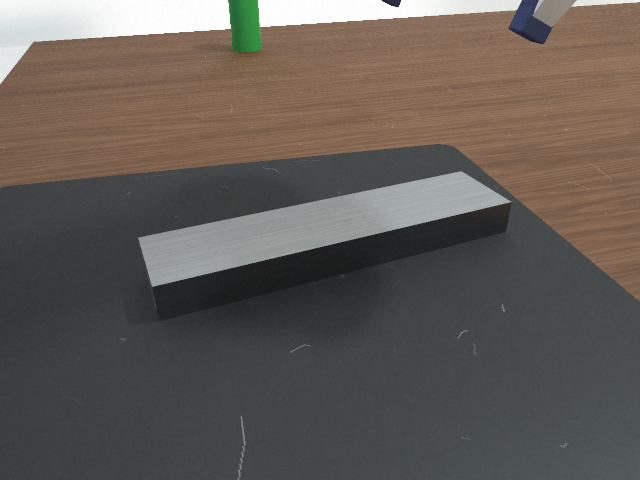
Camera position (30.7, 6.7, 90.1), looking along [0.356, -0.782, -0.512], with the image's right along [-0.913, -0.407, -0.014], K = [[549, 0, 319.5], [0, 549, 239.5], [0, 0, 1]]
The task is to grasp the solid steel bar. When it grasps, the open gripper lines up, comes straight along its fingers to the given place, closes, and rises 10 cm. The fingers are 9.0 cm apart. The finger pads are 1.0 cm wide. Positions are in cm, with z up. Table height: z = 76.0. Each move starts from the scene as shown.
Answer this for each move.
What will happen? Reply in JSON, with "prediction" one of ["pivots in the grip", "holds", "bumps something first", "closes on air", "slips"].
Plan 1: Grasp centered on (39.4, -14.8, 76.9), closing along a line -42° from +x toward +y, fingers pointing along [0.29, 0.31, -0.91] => {"prediction": "holds"}
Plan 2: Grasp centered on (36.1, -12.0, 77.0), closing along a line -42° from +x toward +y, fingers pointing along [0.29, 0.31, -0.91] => {"prediction": "bumps something first"}
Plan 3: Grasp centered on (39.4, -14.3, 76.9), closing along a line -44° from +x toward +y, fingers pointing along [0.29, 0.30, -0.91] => {"prediction": "holds"}
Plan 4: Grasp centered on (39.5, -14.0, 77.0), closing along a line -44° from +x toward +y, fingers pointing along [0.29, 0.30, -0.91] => {"prediction": "holds"}
